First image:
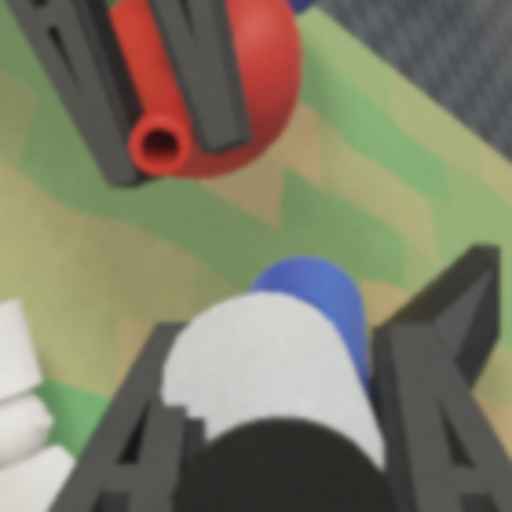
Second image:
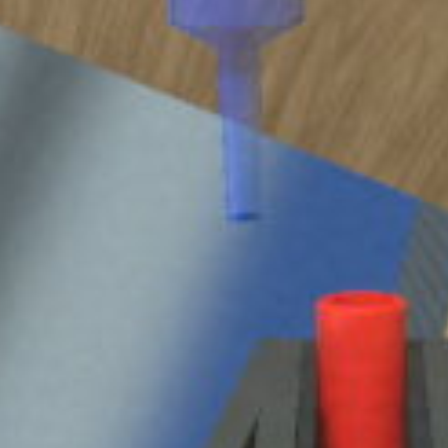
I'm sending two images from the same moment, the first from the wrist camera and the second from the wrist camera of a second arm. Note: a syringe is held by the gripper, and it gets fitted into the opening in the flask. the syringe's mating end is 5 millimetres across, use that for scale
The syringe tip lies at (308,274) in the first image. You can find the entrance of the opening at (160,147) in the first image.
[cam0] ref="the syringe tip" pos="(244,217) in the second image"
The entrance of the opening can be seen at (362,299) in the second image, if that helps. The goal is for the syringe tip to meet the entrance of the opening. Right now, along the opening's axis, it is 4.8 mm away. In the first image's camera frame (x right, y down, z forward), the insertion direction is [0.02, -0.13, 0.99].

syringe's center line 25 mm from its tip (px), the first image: (303,320)
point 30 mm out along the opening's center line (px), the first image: (131,204)
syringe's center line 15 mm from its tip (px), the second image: (239,92)
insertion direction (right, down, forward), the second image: [0.00, 1.00, 0.00]
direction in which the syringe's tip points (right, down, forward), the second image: [0.02, 0.99, 0.10]
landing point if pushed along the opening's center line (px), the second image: (244,258)
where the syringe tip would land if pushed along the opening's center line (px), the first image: (308,263)
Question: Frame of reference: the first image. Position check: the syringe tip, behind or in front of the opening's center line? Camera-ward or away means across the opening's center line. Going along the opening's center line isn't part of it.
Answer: behind
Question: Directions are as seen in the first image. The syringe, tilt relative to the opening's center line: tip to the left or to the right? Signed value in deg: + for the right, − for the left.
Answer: 2
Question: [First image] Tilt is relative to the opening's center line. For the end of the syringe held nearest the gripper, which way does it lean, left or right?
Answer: left
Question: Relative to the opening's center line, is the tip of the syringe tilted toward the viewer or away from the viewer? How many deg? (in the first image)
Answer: 5 degrees away
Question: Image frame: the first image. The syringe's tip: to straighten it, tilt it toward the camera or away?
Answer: Toward, by 5°.
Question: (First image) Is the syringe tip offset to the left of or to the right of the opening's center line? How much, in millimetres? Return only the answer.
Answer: 25 mm right
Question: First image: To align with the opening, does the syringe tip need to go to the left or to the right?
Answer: left
